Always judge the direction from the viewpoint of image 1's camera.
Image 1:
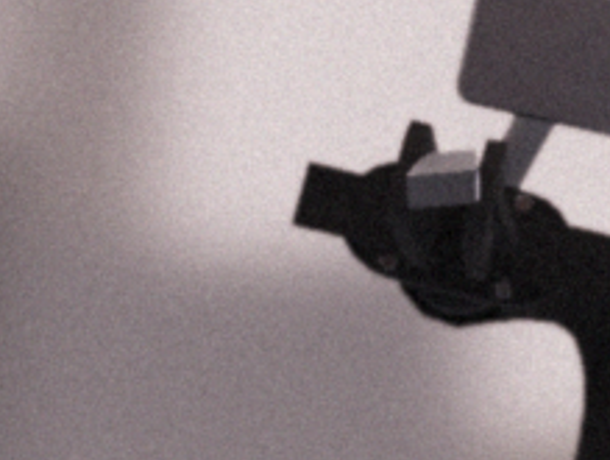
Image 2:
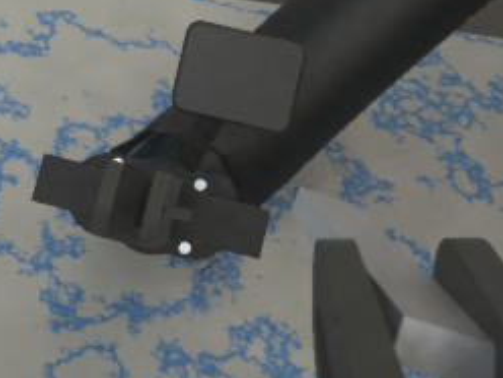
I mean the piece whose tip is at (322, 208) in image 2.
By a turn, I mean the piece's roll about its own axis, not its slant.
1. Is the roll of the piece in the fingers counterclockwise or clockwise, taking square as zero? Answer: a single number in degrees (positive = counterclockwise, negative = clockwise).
19

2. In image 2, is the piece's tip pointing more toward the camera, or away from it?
away
